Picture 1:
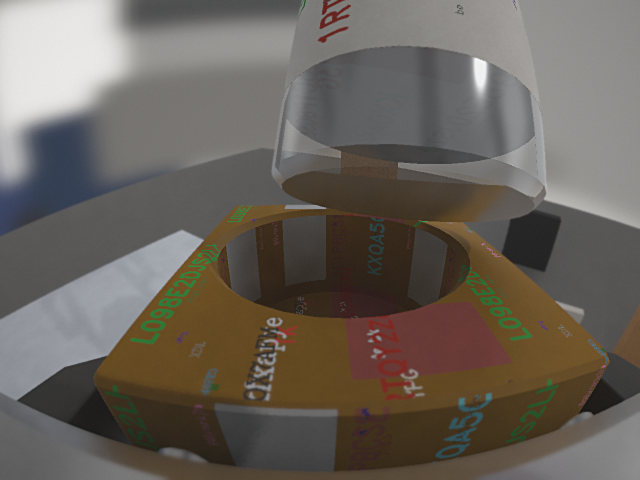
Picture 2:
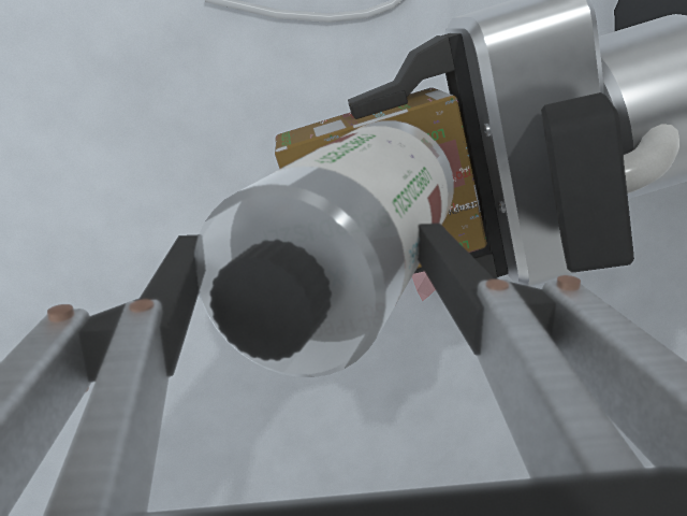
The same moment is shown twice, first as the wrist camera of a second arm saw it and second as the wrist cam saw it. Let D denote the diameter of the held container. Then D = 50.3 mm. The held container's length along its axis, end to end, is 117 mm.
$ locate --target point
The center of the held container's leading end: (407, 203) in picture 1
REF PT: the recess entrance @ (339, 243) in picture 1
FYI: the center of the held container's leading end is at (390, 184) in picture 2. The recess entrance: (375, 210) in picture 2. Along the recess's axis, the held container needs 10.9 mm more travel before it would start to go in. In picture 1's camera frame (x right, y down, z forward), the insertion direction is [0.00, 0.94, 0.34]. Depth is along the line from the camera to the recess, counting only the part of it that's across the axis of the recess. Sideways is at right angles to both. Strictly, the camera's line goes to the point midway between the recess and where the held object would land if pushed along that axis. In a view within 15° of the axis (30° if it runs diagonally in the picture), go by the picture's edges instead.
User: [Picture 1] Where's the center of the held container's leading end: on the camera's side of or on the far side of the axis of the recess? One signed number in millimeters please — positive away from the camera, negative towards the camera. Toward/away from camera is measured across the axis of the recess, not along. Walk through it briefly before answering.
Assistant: Picture 1: leading end at (407, 203), recess at (339, 243)
Picture 2: leading end at (390, 184), recess at (375, 210)
Let g be the gap along the axis, d the offset away from picture 1's camera, and s the offset to the right in picture 1
s ≈ 13.0 mm
In picture 1 it looks 7.6 mm out along the axis: 0.93 g + 0.37 d - 0.04 s = 7.6
In picture 2 it looks 9.9 mm across the axis (right is positive): -0.93 d + 0.36 s = 9.9
Solving: g = 11.0 mm, d = -5.6 mm
So: -5.6
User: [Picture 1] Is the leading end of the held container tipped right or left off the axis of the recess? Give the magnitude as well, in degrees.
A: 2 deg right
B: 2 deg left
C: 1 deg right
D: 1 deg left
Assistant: B
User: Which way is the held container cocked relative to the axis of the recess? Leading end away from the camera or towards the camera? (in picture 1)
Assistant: Towards
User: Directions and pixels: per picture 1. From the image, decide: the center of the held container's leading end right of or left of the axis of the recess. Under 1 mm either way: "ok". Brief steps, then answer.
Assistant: Leading end at (407, 203), recess at (339, 243)
Gap along the axis ≈ 10.9 mm
Pushed straight in, it lands at (402, 257)
Its miss has a component of 63.6 px right
Scale that way ≈ 4.87 px/mm
Offset = 63.6 / 4.87 = 13.1 mm
So: Right
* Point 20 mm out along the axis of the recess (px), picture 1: (341, 148)
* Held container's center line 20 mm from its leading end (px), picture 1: (411, 106)
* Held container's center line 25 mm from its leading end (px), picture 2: (373, 201)
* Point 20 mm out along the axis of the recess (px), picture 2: (383, 224)
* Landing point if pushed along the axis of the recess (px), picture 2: (385, 178)
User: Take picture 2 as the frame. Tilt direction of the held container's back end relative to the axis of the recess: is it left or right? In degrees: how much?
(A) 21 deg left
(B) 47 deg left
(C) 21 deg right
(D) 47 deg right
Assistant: A
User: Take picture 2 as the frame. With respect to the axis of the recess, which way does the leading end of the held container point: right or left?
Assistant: Right
